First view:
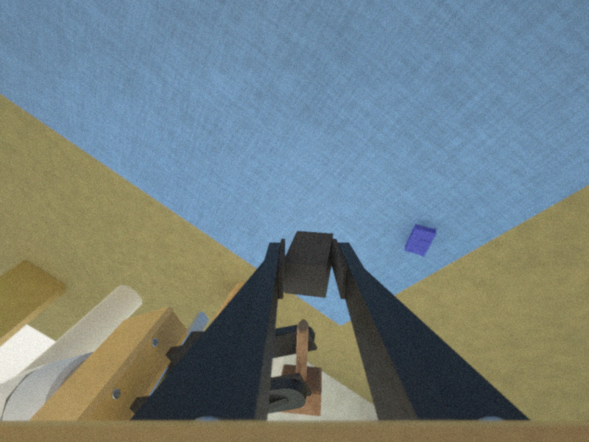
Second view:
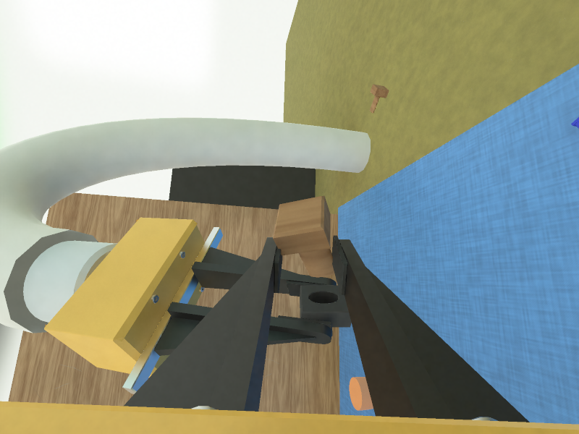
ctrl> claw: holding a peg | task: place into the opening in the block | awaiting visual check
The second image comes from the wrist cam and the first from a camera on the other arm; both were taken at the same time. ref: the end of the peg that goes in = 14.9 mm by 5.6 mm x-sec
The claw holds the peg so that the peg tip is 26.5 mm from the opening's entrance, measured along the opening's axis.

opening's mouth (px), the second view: [323, 297]

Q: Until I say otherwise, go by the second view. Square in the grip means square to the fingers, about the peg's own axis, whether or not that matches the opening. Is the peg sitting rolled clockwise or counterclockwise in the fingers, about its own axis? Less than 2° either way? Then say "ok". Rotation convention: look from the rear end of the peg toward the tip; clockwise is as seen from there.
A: clockwise
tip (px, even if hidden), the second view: [323, 273]
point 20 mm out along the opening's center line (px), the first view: [311, 311]

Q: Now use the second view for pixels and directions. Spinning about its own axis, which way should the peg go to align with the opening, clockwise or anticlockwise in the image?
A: It should go anticlockwise.

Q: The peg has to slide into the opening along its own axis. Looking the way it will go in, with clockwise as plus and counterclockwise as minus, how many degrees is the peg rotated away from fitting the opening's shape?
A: +7°

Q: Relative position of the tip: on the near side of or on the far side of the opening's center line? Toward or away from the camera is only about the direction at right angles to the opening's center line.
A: near side

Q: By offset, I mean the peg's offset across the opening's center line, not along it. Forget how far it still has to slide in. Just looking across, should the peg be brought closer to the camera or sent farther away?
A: farther away
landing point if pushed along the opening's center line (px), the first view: [301, 281]

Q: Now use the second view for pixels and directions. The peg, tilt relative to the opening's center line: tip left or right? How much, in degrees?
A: 19° right

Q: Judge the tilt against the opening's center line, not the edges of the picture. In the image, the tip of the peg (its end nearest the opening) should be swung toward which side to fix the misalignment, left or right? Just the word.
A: left
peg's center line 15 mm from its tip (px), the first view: [301, 353]
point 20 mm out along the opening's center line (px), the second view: [326, 275]
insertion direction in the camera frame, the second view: [-0.01, 0.76, 0.65]
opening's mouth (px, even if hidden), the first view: [310, 278]
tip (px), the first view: [302, 325]
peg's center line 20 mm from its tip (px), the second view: [312, 246]
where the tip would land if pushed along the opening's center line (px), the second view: [319, 302]
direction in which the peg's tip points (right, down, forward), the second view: [0.32, 0.72, 0.61]
